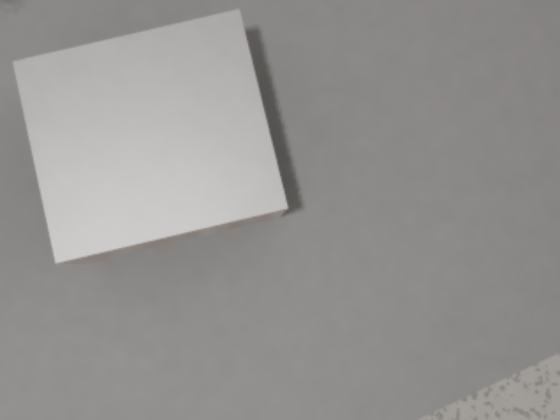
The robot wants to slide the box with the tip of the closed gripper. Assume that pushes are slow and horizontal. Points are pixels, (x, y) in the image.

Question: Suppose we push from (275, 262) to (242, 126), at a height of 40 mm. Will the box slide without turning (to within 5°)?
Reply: No
